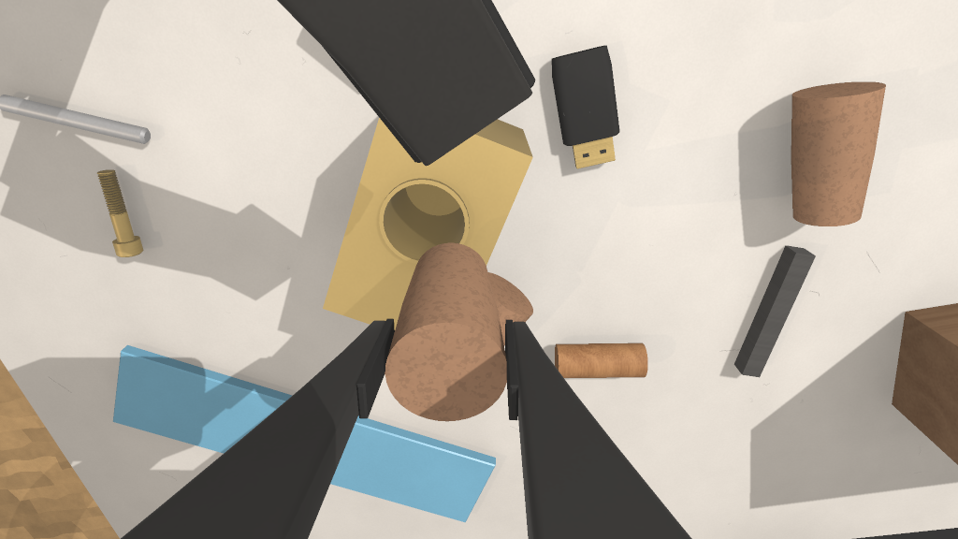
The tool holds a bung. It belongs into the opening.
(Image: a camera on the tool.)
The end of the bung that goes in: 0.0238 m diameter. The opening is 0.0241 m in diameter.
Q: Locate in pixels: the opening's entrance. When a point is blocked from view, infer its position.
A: (424, 223)

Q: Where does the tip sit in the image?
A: (451, 276)

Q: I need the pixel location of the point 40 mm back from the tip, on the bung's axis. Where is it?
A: (447, 363)

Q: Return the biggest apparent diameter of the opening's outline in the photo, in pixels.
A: 82 px

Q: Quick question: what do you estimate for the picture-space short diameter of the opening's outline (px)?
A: 76 px

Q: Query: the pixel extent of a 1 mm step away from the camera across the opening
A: 3.2

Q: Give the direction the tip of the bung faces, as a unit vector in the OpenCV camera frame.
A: [-0.03, -0.45, 0.89]

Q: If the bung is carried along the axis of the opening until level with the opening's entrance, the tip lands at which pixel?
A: (454, 258)

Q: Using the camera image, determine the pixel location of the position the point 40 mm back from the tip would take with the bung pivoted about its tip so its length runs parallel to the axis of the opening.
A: (438, 356)

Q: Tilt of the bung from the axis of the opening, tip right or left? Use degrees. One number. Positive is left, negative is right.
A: 3

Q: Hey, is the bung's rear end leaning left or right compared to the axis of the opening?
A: right

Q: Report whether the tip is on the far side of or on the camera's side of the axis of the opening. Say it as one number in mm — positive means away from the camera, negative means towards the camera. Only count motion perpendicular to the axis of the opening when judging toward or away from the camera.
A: 8.6

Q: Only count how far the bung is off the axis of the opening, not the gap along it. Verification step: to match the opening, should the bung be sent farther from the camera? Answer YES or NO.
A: NO

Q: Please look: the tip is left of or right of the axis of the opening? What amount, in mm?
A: right, 11.1 mm

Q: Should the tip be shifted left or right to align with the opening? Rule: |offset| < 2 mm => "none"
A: left

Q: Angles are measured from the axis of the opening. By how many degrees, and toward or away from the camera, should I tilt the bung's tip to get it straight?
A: 2 degrees, away from the camera.
